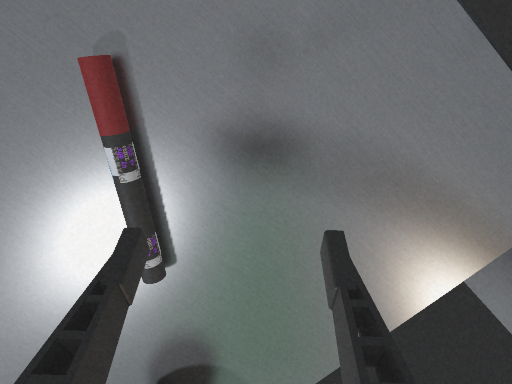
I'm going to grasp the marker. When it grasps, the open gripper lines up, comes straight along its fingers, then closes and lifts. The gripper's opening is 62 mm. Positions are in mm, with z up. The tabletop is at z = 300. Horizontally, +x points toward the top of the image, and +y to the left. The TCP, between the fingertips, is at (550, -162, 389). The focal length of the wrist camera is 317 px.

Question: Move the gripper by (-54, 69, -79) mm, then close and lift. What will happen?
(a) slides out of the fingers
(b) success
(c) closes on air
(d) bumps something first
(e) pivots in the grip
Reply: b

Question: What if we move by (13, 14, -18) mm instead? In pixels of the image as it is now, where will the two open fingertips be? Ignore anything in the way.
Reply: (122, 186) and (280, 187)
